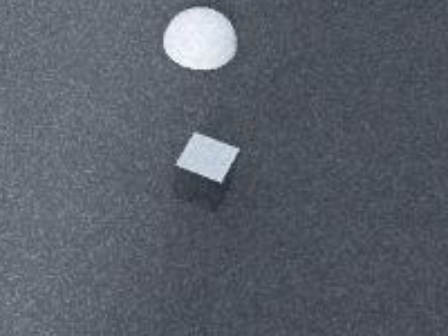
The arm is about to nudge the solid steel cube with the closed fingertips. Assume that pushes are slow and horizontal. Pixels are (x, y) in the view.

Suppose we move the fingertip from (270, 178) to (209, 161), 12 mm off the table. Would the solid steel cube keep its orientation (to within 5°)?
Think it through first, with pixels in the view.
In the view, it goes mostly left.
The center of mass is at (205, 172).
The push's line passes above the center of mass.
Pushing left, above the center of mass, turns it counterclockwise.
Answer: No
